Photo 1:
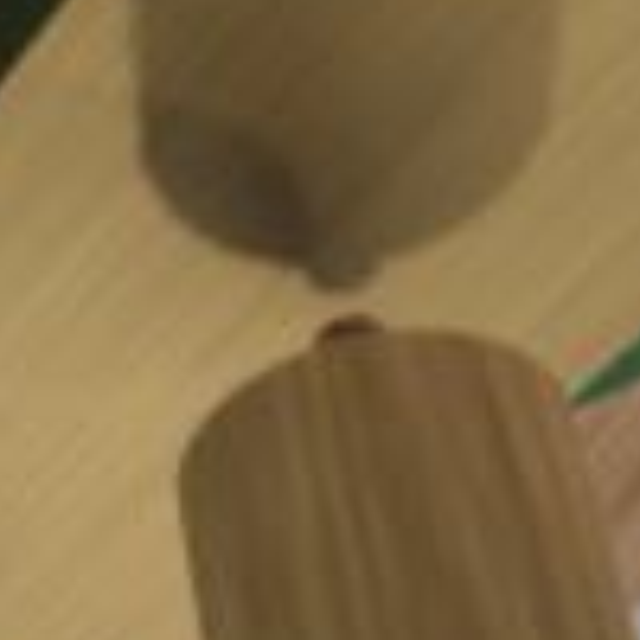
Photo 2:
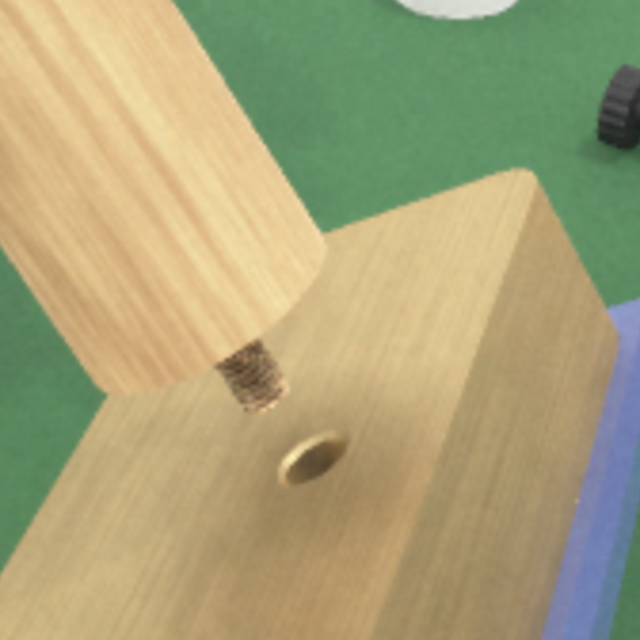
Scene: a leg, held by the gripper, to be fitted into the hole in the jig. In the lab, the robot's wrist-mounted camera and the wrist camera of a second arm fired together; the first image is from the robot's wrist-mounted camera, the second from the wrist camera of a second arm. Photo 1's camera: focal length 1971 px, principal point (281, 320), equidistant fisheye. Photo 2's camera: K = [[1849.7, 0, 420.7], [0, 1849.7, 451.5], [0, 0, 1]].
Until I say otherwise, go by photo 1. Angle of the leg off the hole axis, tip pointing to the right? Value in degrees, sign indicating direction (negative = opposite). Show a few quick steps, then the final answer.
Tip at (350, 339)
20 mm back along its center line: (396, 547)
If it were straight, that would be at (396, 547)
The difference has a component of 0.0 px to the right
At about 14.34 px/mm, that's 0.0 / 14.34 = 0.0 mm
Its tail end leans asin(0.0 / 20) = 0° that way
Answer: 0

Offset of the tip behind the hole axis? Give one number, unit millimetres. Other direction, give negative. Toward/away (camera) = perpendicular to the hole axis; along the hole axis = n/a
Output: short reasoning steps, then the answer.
Photo 1: tip at (350, 339), hole at (341, 404)
Photo 2: tip at (267, 398), hole at (313, 457)
Let g be the gap along the axis, d the offset away from photo 1's camera, and s the offset to the right in photo 1
s ≈ 1.8 mm
In photo 1 it looks -4.7 mm out along the axis: 0.76 g + 0.64 d = -4.7
In photo 2 it looks 8.4 mm out along the axis: 0.89 g - 0.44 d + 0.09 s = 8.4
Solving: g = 3.5 mm, d = -11.6 mm
Answer: -11.6

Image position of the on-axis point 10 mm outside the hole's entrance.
(361, 499)

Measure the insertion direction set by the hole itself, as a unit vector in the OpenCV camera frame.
[-0.14, -0.72, 0.68]

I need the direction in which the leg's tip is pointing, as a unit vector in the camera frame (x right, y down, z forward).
[-0.14, -0.72, 0.68]

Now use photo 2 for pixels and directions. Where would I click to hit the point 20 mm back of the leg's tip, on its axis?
(173, 256)

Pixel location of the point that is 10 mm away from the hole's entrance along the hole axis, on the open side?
(266, 386)

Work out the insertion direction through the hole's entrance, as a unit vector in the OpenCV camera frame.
[0.46, 0.75, 0.48]

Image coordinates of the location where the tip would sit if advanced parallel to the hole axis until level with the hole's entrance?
(283, 422)

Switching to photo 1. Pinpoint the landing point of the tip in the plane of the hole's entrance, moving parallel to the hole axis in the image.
(342, 306)

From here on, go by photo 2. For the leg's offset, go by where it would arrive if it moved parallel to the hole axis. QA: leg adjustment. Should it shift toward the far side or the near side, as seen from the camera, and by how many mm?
Near side, 11.6 mm

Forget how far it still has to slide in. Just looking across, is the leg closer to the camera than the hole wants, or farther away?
farther away

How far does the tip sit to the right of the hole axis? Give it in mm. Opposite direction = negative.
-0.6
